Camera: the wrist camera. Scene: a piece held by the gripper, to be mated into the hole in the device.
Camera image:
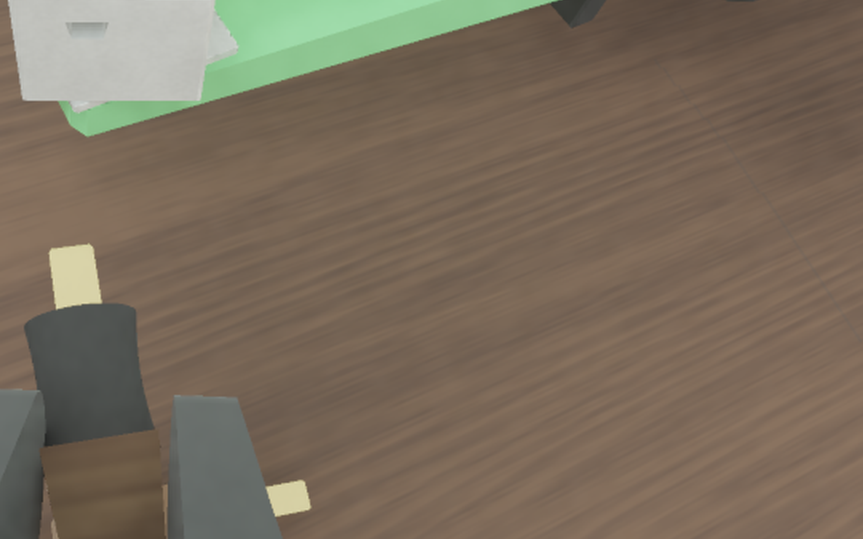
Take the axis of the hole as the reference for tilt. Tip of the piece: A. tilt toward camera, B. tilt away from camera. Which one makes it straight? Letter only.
A
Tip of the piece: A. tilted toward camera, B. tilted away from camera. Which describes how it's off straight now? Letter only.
B
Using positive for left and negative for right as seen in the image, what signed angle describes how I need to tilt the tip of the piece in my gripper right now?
-8°
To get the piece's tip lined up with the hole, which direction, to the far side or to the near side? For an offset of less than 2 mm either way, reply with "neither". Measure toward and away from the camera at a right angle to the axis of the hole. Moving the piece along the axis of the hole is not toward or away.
neither
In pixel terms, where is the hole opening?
(87, 30)
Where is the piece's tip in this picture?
(70, 252)
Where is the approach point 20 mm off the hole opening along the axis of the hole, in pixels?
(85, 195)
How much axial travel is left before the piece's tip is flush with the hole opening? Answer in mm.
25.9 mm
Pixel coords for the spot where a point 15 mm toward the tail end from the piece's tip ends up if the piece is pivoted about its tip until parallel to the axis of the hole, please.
(67, 412)
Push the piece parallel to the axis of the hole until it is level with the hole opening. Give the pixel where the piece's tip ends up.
(75, 31)
